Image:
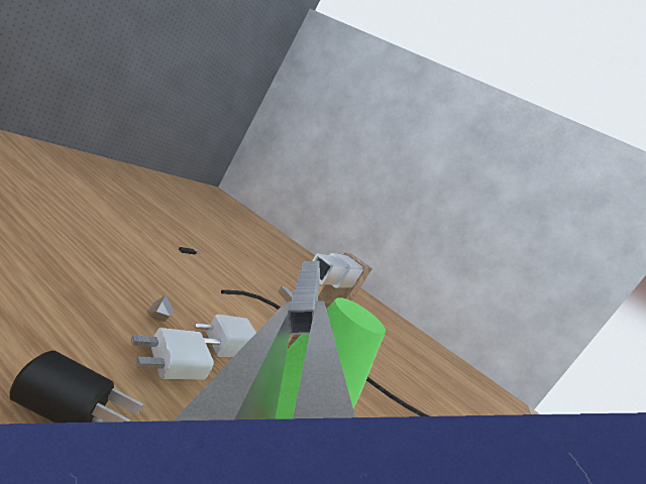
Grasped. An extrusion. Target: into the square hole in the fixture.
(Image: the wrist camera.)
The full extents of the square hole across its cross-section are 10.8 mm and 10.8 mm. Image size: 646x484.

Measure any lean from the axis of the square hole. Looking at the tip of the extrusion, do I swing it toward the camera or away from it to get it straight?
Toward
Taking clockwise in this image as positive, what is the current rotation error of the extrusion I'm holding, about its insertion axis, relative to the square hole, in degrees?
-33°
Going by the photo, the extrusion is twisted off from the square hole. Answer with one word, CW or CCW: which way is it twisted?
CCW
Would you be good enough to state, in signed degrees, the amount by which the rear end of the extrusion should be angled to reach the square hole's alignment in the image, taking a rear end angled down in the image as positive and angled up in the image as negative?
-15°
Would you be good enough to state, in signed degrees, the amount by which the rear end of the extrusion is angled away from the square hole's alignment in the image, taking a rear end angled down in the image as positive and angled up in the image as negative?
+15°
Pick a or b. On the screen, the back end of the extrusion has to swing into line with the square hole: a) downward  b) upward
b
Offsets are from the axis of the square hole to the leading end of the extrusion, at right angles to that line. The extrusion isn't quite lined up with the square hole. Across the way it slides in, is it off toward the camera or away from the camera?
toward
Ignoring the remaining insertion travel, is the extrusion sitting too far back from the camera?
No.
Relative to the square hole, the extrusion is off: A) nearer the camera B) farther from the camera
A
